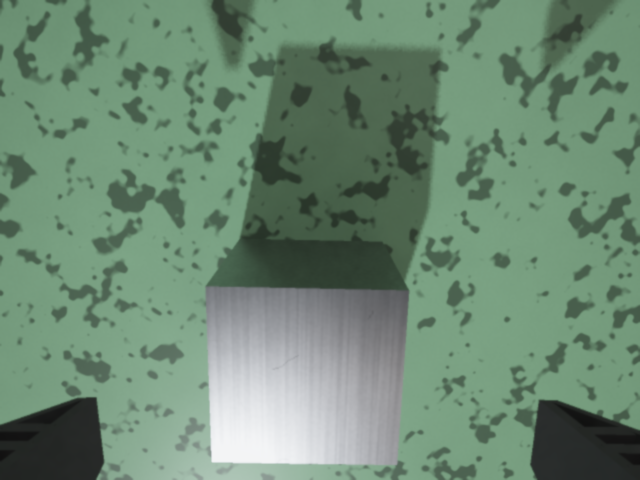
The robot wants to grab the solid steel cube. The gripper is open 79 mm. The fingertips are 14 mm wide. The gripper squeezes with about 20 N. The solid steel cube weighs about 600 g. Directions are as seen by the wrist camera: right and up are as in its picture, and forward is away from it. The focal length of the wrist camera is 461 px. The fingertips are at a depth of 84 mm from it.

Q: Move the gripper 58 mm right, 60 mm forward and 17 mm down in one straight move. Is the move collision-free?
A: No

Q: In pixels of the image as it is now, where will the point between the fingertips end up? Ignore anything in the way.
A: (505, 406)

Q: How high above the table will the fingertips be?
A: 6 mm
